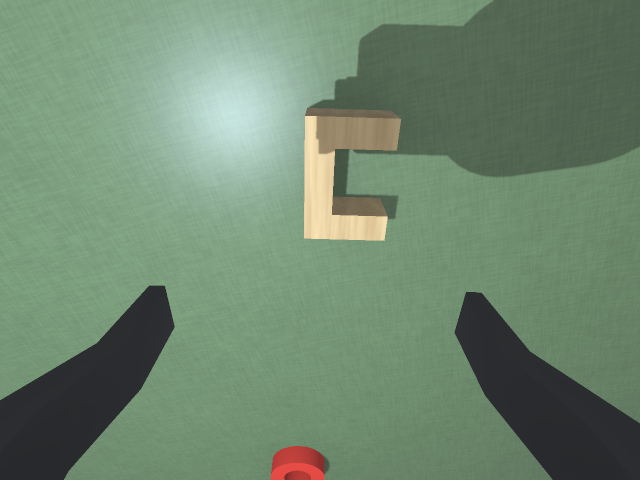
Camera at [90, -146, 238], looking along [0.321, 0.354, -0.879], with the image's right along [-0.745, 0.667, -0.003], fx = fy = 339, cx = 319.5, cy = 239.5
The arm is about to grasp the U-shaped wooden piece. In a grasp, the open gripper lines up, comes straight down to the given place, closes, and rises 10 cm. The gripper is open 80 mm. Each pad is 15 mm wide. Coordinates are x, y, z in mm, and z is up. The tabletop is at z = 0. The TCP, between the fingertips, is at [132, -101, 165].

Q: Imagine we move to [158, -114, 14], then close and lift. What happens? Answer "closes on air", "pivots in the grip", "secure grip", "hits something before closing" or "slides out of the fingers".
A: secure grip

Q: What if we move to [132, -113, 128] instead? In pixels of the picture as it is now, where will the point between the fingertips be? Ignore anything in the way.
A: [295, 224]

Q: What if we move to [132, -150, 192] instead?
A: [98, 242]

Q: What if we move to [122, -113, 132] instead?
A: [315, 209]

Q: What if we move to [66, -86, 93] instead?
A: [460, 135]
